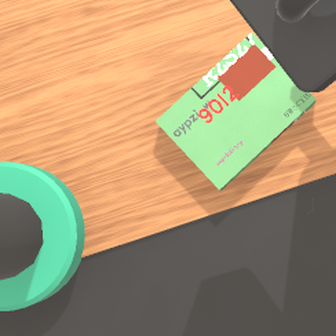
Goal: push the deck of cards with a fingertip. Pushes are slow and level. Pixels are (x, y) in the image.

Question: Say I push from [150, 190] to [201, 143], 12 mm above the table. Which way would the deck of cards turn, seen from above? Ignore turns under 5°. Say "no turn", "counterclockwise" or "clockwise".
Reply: no turn
